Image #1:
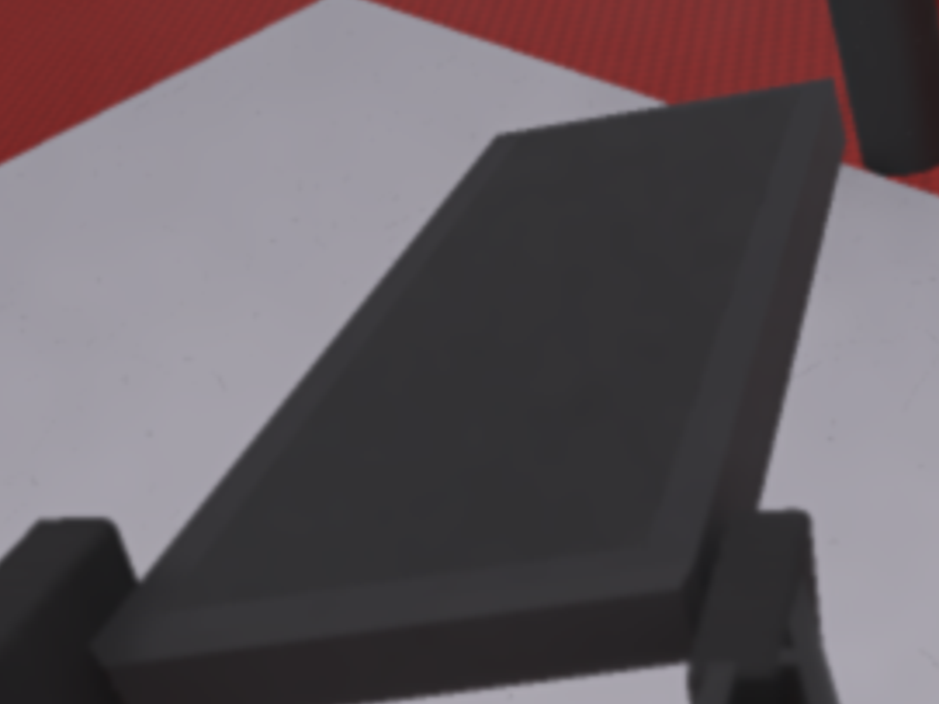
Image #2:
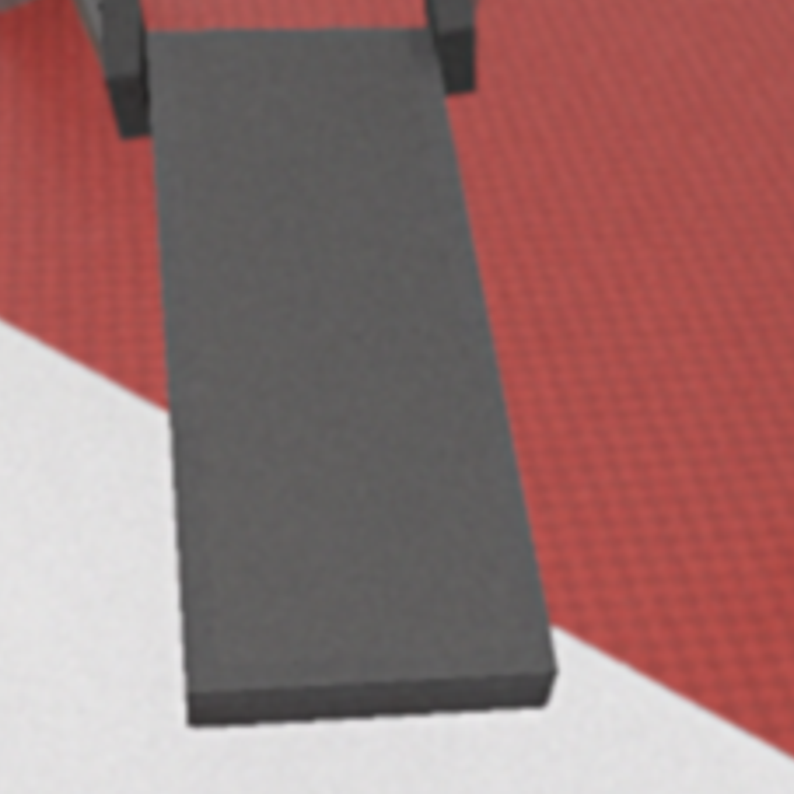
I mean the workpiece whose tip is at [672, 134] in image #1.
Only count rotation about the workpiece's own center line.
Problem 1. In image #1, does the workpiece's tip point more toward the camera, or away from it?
away
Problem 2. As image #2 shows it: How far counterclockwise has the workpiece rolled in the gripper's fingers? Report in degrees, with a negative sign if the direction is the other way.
-8
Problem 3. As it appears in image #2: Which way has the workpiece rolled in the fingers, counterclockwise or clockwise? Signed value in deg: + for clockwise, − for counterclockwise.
8
